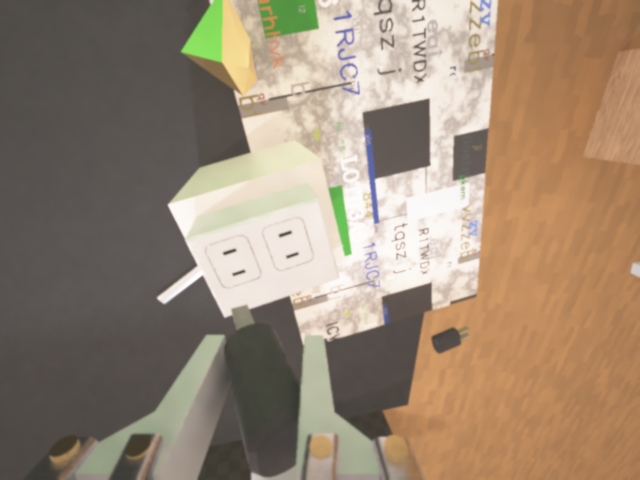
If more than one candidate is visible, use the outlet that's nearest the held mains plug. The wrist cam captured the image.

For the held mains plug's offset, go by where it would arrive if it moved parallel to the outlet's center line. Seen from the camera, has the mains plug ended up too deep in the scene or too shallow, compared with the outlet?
Too deep

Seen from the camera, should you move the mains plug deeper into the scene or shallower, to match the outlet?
Shallower

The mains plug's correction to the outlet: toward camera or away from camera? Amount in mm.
Toward camera, 6 mm.

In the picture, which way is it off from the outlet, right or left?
right

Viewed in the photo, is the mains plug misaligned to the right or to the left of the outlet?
Right

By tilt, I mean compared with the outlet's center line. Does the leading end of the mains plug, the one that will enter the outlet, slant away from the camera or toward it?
toward

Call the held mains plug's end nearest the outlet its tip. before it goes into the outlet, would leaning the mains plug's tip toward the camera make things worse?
yes

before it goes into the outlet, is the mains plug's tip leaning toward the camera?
yes

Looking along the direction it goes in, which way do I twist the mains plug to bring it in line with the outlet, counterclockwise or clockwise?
Twist it 15° counterclockwise.

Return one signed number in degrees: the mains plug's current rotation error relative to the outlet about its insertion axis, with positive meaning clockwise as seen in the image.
15

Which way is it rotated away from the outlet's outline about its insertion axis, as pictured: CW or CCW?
CW

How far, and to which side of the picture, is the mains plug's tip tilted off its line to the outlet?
14° to the left
